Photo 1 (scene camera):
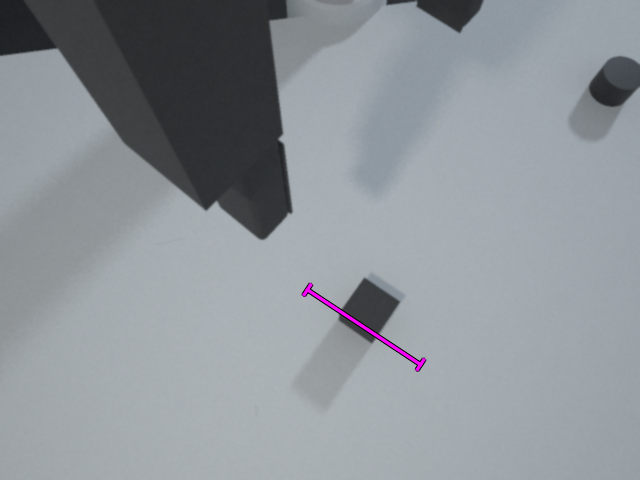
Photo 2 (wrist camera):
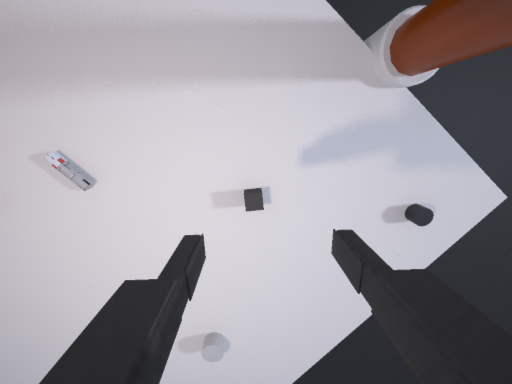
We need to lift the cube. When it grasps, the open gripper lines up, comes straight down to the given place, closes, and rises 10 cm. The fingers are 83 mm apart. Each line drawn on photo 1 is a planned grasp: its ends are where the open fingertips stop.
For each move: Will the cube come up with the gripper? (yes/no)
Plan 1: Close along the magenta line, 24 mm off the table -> yes
